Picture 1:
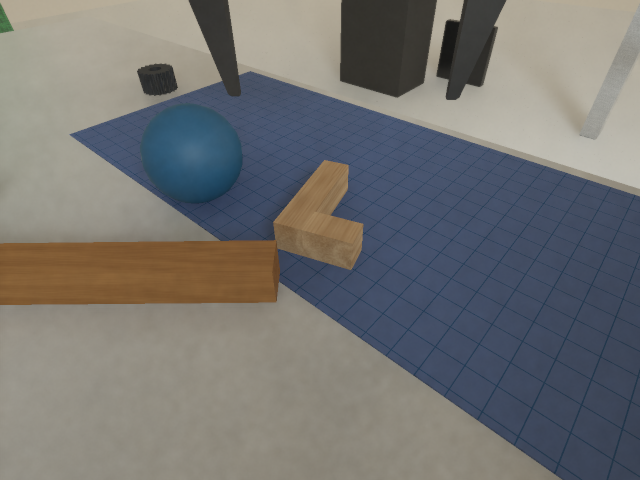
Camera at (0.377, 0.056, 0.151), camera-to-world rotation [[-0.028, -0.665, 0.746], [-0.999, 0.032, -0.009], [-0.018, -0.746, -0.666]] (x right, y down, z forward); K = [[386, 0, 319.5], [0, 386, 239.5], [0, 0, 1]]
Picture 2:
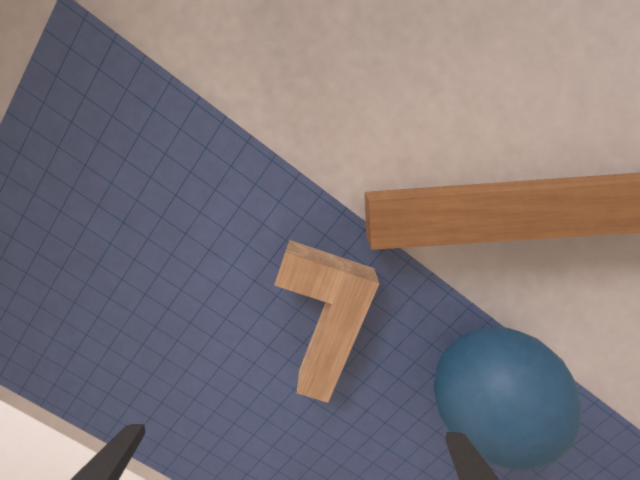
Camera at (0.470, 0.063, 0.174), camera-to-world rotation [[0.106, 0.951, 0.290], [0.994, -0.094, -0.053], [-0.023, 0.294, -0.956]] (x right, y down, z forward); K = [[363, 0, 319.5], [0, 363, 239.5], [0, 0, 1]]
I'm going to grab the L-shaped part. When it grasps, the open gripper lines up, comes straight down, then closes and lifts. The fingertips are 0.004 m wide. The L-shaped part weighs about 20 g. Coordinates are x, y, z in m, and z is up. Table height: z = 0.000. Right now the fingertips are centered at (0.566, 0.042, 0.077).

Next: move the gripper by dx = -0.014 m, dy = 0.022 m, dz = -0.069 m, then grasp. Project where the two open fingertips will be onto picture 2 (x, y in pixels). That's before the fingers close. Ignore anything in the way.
(247, 294) and (448, 297)

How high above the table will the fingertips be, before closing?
0.008 m

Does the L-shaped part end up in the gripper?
Yes

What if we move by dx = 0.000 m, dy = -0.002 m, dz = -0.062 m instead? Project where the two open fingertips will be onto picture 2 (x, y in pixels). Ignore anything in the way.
(201, 330) and (403, 334)

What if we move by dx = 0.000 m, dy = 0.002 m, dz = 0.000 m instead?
(150, 427) and (451, 435)

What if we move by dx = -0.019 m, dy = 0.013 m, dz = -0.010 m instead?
(182, 357) and (475, 363)

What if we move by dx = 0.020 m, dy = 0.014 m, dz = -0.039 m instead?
(226, 392) and (449, 398)
